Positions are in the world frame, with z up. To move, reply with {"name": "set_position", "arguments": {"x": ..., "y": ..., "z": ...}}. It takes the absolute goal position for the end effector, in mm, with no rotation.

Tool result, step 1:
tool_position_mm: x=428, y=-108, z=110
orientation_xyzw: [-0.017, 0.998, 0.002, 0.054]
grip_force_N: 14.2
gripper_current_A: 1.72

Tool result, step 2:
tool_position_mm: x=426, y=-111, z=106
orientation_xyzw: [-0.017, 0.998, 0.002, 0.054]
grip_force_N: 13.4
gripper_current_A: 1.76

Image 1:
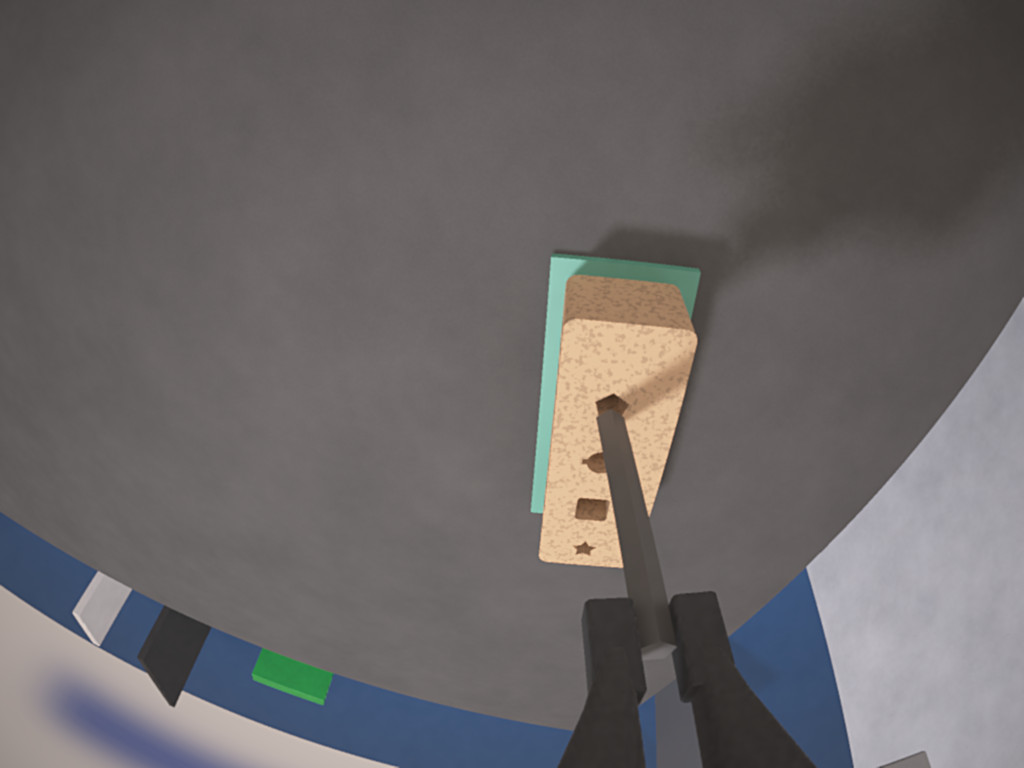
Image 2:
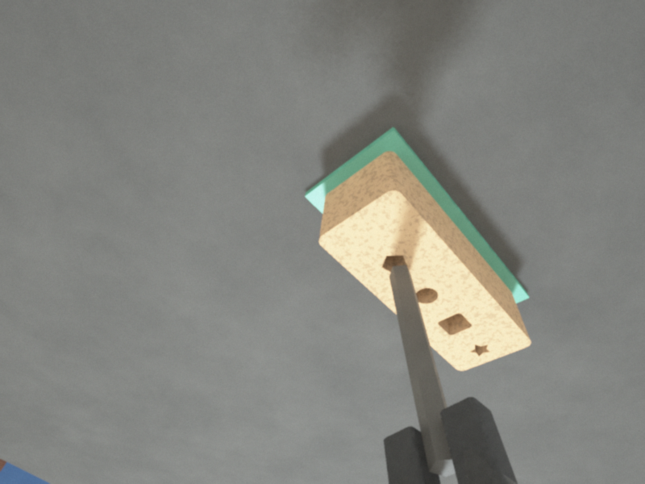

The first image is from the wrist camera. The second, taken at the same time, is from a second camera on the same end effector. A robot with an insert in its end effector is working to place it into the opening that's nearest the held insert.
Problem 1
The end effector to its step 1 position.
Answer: {"name": "set_position", "arguments": {"x": 428, "y": -108, "z": 110}}
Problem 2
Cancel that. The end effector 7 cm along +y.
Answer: {"name": "set_position", "arguments": {"x": 426, "y": -41, "z": 106}}
